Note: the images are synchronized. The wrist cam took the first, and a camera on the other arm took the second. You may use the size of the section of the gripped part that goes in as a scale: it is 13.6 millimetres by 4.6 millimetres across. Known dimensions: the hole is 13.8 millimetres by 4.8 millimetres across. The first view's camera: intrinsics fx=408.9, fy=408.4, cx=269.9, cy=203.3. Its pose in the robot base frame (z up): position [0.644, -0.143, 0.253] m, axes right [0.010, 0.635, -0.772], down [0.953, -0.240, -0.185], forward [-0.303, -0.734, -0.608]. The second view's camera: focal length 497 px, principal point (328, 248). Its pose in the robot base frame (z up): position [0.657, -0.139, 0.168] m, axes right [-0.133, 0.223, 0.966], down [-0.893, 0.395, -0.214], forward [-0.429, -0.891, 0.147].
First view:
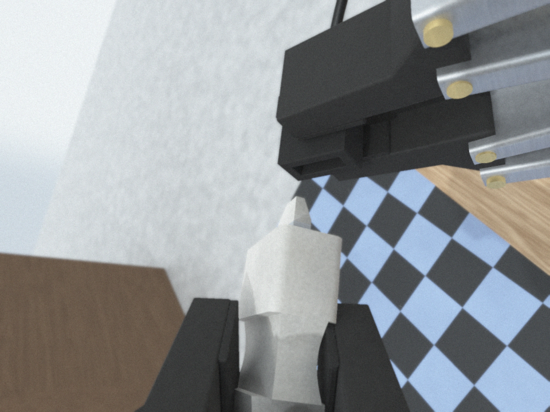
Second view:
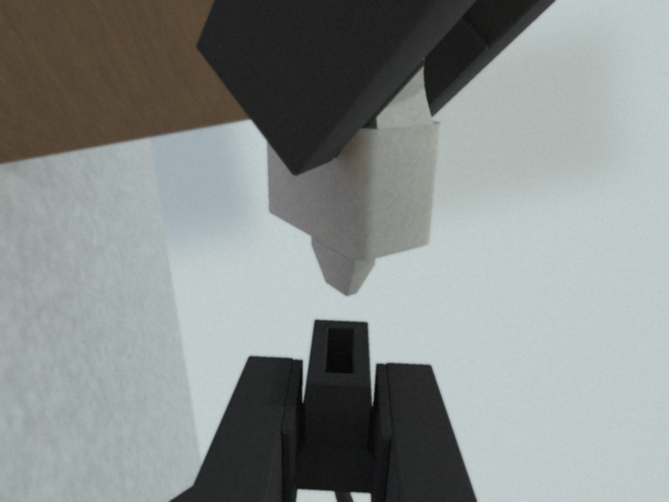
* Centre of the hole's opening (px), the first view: (318, 167)
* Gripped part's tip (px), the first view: (295, 201)
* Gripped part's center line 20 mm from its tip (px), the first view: (286, 275)
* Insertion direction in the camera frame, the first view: [0.12, -0.91, 0.40]
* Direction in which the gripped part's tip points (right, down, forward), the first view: [0.13, -0.92, 0.37]
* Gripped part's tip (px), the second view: (340, 287)
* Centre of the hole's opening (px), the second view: (340, 348)
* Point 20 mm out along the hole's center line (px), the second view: (344, 245)
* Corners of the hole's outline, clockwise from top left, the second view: (328, 326), (353, 328), (353, 373), (324, 371)
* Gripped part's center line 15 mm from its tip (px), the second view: (343, 209)
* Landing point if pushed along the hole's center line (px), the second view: (339, 328)
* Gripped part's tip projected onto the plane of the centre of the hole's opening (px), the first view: (298, 172)
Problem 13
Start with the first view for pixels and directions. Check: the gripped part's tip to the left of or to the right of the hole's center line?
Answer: Left
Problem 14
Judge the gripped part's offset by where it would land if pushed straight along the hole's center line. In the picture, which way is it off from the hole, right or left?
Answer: left
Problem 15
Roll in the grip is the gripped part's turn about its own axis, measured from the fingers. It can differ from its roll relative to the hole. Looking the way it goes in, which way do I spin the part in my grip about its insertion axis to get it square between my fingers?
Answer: Counterclockwise
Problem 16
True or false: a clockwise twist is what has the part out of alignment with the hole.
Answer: False
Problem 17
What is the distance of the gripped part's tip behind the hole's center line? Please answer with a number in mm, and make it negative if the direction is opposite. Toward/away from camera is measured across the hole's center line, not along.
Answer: 4
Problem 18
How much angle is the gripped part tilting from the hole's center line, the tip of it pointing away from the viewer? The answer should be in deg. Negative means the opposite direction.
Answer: -1
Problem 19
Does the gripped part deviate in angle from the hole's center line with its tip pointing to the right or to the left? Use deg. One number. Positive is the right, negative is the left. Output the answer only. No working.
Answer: 1
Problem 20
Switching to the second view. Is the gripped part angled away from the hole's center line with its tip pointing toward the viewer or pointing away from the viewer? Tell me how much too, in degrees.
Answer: 2° toward
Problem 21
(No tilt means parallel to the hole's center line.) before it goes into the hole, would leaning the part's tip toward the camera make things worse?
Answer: yes
